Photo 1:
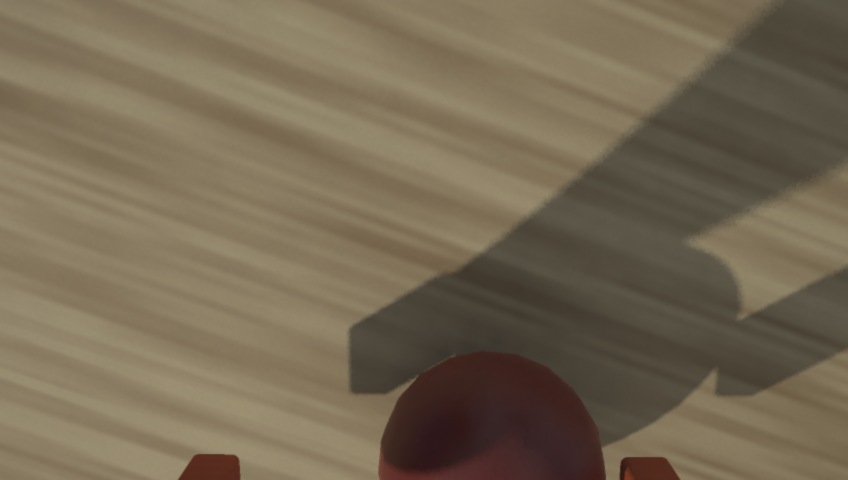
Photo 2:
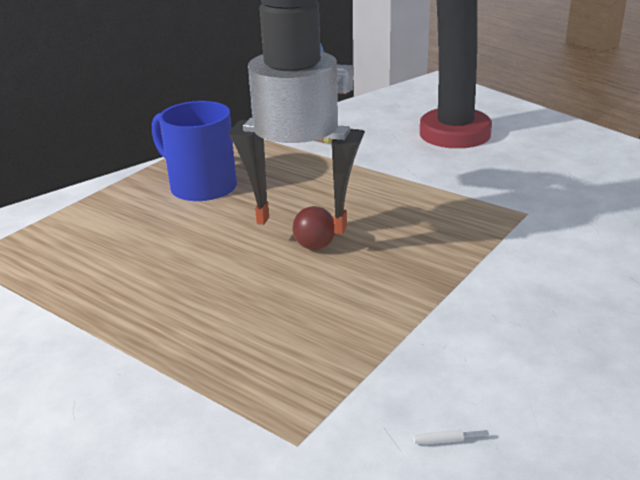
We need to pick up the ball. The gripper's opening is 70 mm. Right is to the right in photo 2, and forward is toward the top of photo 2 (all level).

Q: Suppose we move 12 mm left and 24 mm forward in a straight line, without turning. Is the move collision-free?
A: No.
